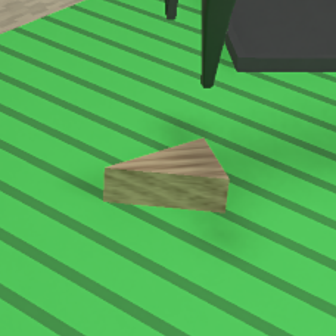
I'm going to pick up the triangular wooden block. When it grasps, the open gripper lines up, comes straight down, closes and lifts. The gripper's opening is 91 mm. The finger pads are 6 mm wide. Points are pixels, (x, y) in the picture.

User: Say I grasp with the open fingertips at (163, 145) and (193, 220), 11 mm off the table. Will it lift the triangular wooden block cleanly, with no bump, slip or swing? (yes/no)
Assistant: yes
